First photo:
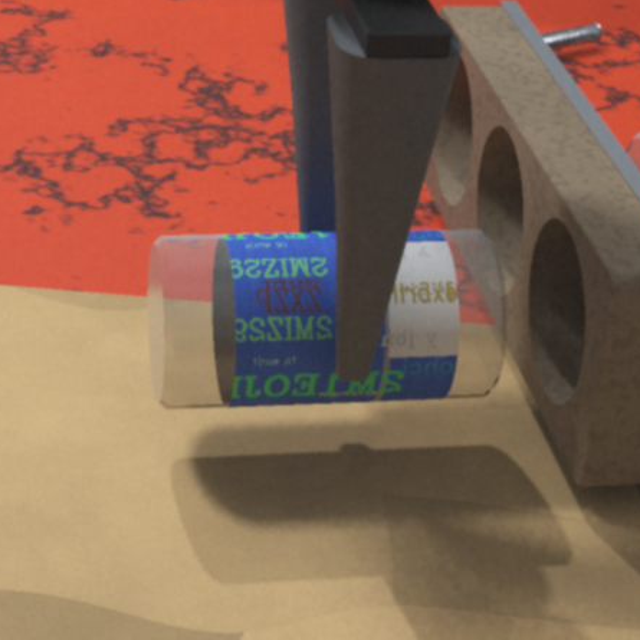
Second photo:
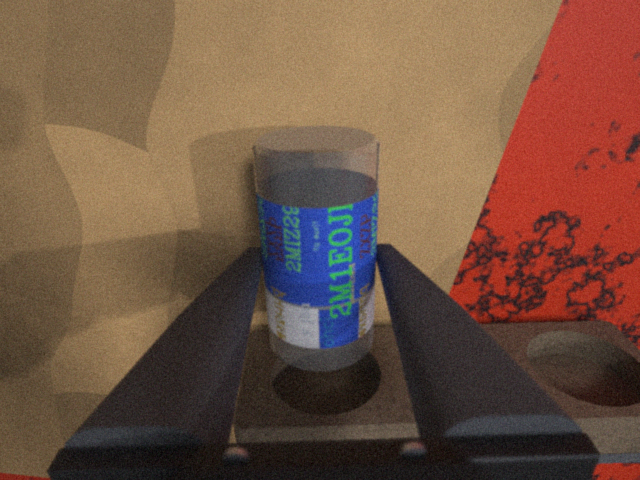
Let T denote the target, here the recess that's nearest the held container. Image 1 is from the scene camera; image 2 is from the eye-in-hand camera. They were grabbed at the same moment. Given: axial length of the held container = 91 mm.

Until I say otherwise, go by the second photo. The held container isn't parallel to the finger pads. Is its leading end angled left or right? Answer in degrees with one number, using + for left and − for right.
0
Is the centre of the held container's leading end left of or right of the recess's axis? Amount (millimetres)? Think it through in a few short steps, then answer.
Leading end at [321, 338], recess at [325, 372]
Gap along the axis ≈ 20.7 mm
Pushed straight in, it lands at [322, 373]
Its miss has a component of 3.6 px left
Scale that way ≈ 2.1 px/mm
Offset = 3.6 / 2.1 = 1.7 mm
Final answer: 1.7 mm left
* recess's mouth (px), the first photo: [555, 311]
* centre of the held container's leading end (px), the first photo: [485, 313]
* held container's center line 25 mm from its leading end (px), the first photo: [397, 315]
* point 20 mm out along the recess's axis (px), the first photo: [486, 313]
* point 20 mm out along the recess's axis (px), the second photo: [325, 338]
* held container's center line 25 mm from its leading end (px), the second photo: [320, 292]
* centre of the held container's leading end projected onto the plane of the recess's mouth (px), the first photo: [557, 311]
